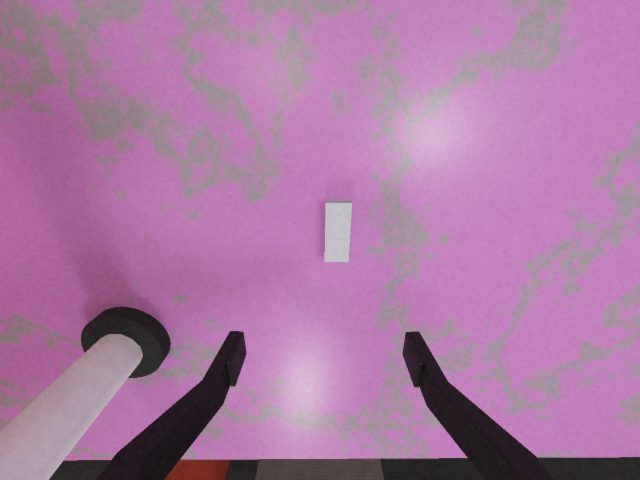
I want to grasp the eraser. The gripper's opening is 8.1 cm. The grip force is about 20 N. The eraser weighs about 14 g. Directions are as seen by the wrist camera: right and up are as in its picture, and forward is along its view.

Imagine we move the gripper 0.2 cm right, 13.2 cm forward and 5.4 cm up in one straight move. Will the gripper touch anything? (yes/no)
yes
